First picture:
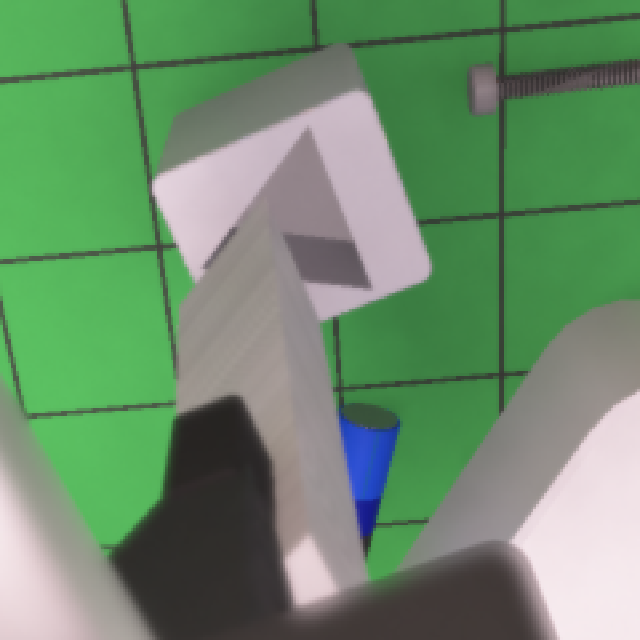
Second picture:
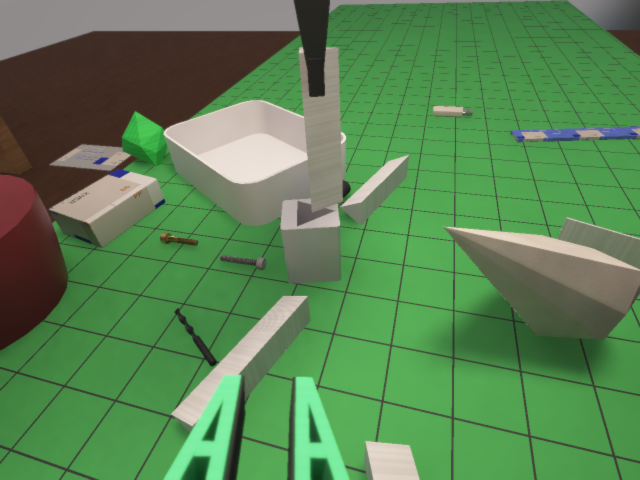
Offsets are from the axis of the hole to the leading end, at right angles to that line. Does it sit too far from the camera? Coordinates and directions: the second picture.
Yes.
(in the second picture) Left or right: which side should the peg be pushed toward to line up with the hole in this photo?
left
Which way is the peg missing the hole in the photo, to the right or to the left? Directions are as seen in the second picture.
It's missing it to the right.
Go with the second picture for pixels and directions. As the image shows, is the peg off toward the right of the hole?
Yes
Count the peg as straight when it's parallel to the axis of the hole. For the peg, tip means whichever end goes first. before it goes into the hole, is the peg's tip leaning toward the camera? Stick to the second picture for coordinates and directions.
yes
